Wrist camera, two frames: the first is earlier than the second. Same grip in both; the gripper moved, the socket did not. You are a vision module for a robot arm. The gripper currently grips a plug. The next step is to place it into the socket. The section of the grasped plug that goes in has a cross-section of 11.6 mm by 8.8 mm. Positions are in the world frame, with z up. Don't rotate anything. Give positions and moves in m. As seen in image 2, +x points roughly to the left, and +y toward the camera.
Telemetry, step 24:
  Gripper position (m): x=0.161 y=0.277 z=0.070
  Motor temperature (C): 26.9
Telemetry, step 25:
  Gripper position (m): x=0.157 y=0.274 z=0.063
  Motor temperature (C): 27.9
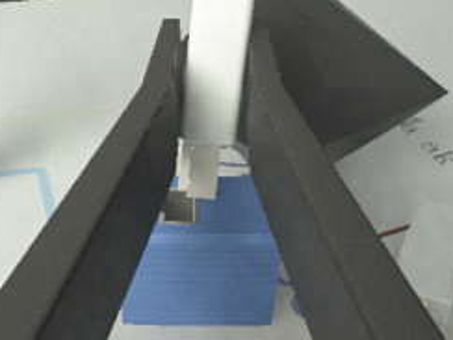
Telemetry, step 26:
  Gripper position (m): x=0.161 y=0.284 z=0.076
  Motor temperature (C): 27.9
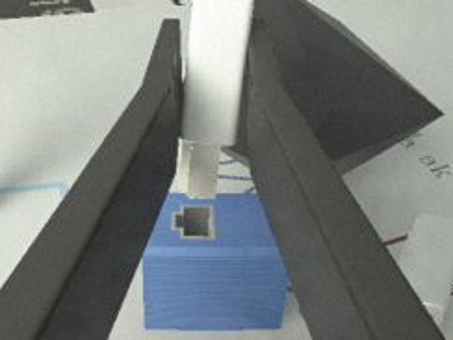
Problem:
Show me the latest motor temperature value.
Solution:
27.9 C
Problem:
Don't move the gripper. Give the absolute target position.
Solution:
x=0.161 y=0.284 z=0.076
